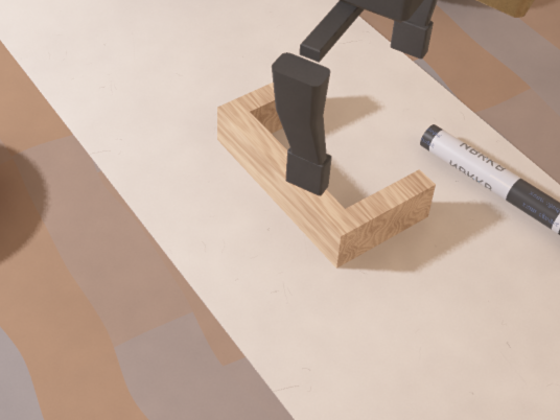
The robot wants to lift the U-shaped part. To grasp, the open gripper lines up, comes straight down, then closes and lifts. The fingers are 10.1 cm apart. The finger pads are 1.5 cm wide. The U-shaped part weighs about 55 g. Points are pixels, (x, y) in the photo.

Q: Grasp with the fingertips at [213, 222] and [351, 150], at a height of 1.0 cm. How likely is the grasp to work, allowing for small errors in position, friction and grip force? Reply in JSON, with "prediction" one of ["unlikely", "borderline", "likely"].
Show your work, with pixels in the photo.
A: Way in: clear.
The fingers overlap it by 1.8 cm from their tips.
Width at the pads: 1.3 cm
Once gripped, the pads press on it head-on.
Weight: about 55 g
Center of mass: [306, 168], 1.6 cm horizontally from the middle of where it's gripped
The pads can hold that.
Answer: {"prediction": "likely"}
